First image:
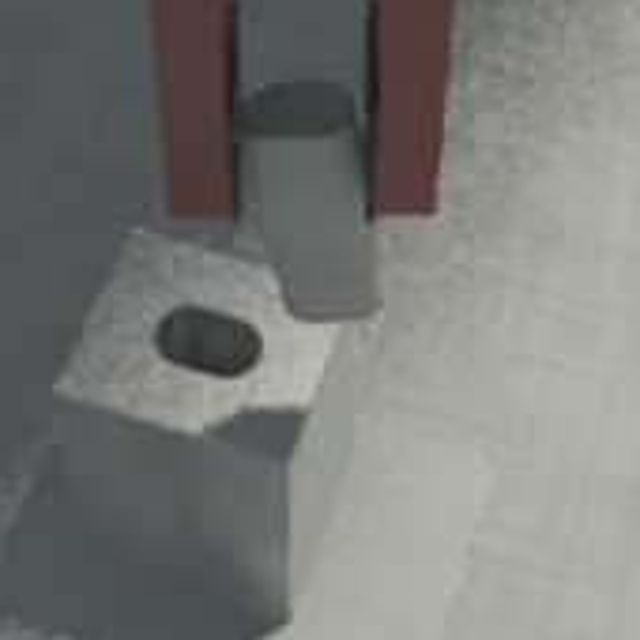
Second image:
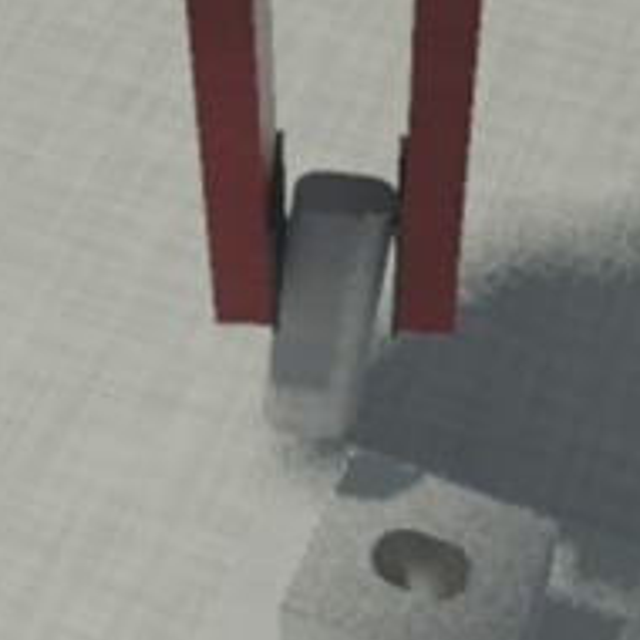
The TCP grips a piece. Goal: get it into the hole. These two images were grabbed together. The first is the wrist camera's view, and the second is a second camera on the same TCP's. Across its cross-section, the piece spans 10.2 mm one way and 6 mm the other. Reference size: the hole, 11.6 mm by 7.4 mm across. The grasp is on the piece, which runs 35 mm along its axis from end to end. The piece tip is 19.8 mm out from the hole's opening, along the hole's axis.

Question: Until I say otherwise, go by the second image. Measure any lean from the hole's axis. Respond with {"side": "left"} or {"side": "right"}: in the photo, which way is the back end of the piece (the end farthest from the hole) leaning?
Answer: {"side": "right"}
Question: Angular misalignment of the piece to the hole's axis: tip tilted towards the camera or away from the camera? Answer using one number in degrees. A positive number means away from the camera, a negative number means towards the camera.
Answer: -5
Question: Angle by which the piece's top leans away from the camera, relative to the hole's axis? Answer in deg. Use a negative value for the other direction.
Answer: 5
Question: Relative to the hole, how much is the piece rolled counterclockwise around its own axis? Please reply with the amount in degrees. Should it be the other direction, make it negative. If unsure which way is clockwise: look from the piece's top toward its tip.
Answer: 20
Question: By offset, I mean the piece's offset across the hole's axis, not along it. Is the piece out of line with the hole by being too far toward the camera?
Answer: No
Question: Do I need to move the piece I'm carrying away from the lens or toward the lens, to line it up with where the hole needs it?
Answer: I need to move it toward the lens.
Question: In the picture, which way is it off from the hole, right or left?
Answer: left
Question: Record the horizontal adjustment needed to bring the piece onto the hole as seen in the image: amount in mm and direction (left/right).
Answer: 13.0 mm right
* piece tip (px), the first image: (334, 296)
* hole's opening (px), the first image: (208, 341)
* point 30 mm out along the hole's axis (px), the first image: (196, 178)
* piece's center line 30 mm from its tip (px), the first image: (300, 139)
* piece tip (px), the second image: (308, 414)
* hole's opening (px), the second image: (422, 562)
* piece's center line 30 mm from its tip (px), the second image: (341, 228)
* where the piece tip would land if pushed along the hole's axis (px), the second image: (310, 504)
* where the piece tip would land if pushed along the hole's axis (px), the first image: (332, 397)
